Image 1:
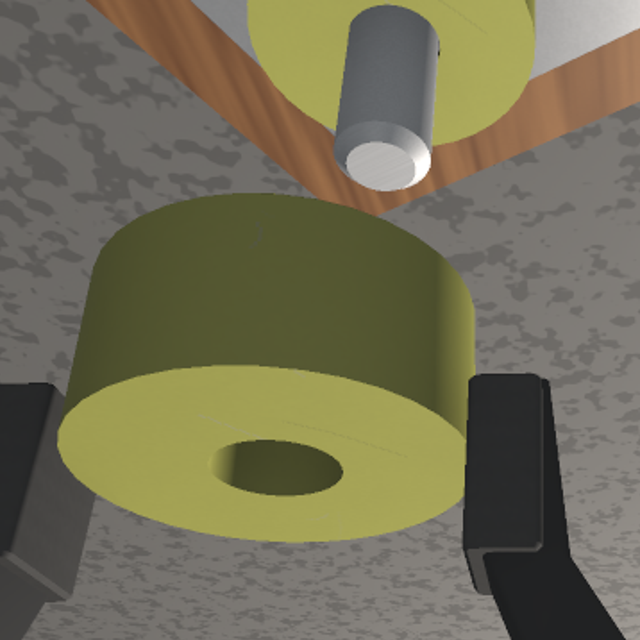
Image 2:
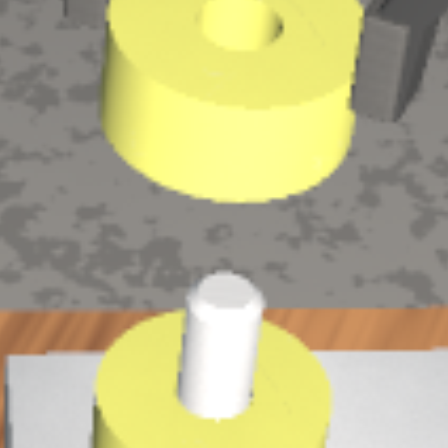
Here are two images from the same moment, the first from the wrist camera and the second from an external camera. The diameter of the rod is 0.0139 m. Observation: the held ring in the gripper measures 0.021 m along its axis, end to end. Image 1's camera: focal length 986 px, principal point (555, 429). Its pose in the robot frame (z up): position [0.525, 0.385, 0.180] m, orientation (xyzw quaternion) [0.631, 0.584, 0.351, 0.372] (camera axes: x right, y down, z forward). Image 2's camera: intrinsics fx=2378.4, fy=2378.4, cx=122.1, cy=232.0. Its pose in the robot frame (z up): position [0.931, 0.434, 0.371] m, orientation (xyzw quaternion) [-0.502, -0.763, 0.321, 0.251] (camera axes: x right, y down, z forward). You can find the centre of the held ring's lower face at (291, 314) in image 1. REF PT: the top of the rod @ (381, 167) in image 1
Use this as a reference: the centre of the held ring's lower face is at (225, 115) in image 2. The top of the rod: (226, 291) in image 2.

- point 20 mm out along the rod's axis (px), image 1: (369, 279)
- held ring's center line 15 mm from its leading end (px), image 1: (281, 424)
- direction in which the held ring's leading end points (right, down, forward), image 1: [-0.05, -0.88, 0.46]
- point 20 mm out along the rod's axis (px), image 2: (236, 208)
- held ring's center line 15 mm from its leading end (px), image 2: (235, 49)
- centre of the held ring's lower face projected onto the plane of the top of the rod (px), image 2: (209, 250)
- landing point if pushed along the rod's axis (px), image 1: (319, 123)
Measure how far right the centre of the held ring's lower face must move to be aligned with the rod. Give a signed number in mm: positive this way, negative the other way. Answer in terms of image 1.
9
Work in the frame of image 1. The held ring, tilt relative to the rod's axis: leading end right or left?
left
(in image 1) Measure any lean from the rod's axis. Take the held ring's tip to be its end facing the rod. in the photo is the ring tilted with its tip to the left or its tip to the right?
left
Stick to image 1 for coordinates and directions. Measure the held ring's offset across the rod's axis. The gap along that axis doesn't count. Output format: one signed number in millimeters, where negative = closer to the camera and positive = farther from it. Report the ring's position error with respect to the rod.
-6
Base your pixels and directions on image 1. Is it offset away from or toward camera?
Toward
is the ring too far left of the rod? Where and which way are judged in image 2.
yes
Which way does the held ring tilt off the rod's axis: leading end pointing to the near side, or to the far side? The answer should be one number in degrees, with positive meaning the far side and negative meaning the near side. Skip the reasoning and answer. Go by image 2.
1
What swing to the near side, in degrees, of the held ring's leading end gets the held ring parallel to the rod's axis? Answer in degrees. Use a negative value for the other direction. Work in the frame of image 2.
1
